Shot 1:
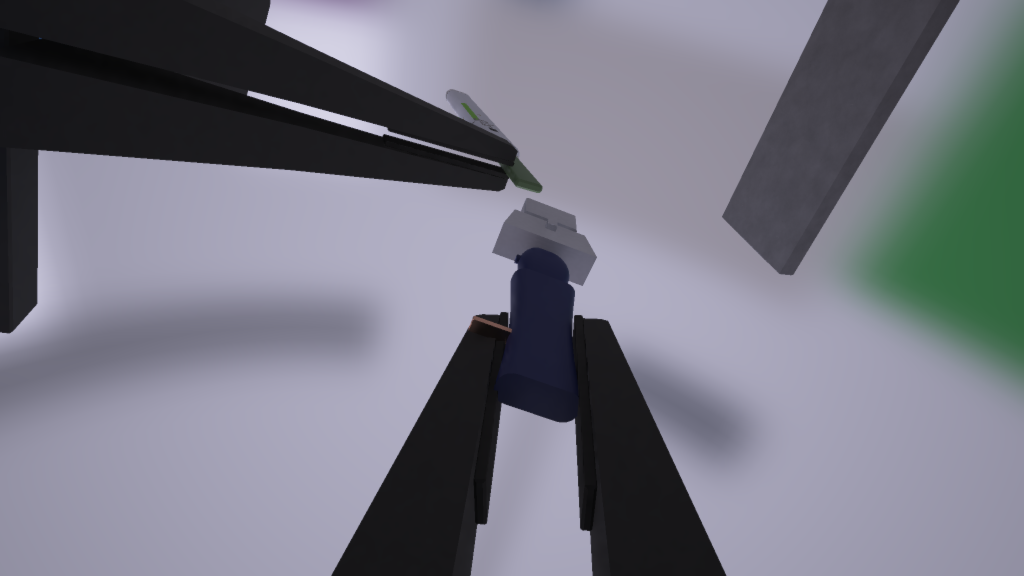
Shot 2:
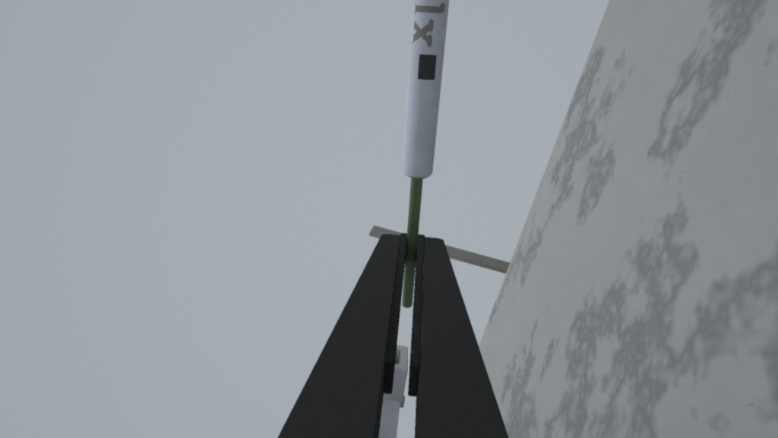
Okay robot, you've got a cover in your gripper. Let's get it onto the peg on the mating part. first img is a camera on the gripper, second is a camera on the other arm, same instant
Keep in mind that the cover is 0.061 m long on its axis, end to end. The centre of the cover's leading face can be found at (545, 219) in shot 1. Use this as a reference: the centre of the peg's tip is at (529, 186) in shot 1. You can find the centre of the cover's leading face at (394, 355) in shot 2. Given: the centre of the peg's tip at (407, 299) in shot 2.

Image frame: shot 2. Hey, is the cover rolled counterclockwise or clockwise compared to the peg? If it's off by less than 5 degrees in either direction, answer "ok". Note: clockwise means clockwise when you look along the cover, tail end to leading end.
ok

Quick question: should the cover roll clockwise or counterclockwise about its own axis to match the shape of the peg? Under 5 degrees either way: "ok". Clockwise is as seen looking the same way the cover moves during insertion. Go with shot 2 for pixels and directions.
ok

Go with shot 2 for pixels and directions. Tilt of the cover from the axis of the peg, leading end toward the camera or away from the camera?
away

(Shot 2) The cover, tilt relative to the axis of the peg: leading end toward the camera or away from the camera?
away

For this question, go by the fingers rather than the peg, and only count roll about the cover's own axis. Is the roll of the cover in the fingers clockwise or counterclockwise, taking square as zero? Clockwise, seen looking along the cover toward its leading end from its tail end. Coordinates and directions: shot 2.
clockwise

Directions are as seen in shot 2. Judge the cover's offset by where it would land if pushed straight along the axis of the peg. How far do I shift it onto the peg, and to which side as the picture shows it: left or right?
2.0 mm to the right

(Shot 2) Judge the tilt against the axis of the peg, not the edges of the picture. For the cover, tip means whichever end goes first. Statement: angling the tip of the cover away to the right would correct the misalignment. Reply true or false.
false
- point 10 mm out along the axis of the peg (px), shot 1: (540, 200)
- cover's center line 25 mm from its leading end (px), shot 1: (543, 269)
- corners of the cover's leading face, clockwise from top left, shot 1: (526, 196), (576, 215), (564, 241), (515, 223)
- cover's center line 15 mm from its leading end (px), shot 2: (385, 409)
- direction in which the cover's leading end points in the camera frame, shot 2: [0.16, -0.97, -0.19]
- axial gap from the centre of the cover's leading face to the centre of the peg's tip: 17.3 mm
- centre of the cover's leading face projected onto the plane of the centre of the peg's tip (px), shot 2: (398, 298)
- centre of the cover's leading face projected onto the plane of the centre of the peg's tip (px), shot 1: (526, 194)

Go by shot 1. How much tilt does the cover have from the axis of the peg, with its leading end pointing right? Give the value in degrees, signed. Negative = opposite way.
17

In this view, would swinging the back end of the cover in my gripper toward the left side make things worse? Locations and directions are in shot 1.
Yes
